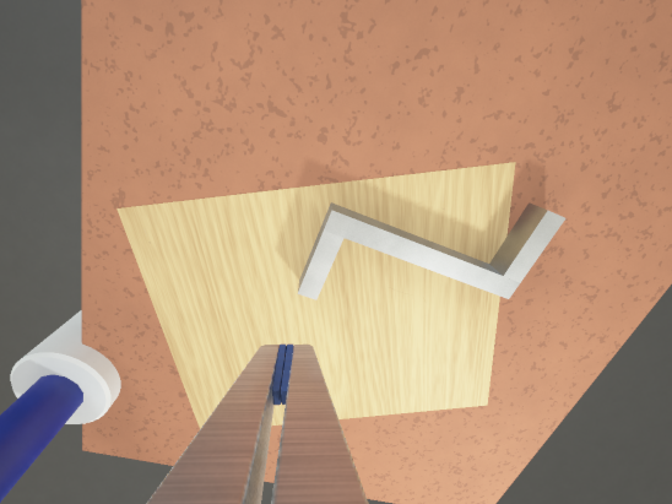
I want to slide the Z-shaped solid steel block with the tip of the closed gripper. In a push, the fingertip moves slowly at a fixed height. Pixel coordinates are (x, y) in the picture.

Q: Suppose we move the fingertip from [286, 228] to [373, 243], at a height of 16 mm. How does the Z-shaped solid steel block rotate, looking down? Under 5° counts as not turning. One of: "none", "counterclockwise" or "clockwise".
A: none
